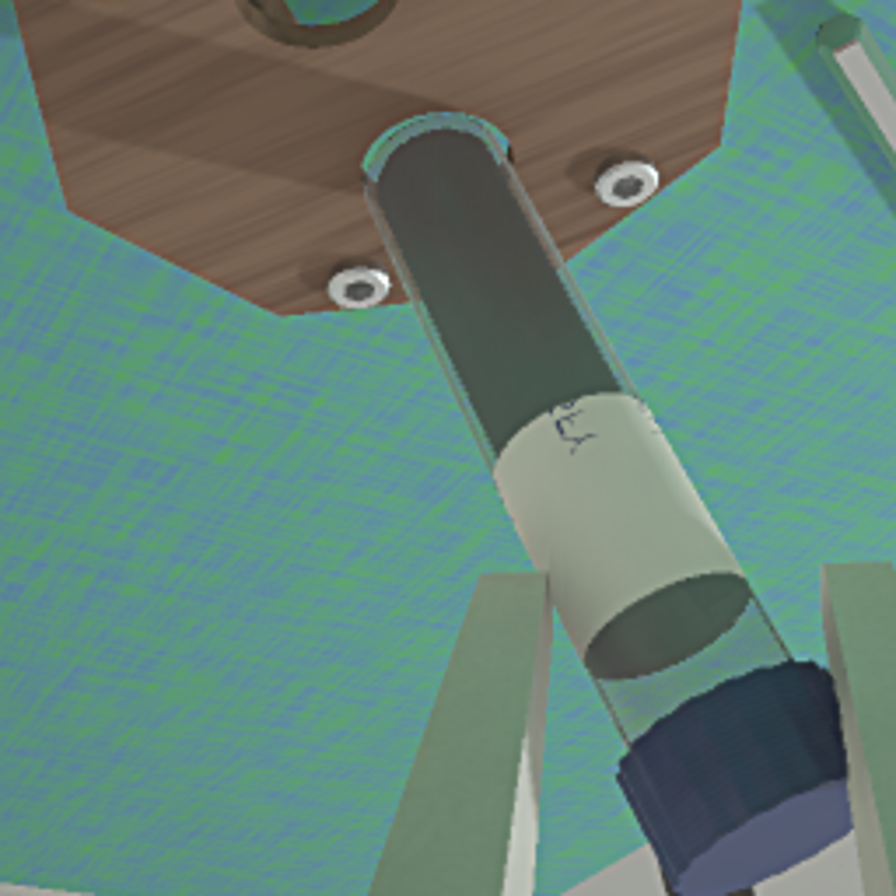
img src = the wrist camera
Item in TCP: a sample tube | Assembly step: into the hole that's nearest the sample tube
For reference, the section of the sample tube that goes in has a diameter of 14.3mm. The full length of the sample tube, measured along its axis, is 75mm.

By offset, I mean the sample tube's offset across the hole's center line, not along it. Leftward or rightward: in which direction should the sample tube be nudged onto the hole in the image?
Rightward
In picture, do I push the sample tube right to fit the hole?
Yes
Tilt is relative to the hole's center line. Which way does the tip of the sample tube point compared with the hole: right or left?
Left
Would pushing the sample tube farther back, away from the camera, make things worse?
No
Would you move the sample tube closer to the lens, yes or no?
No
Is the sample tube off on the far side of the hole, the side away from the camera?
No
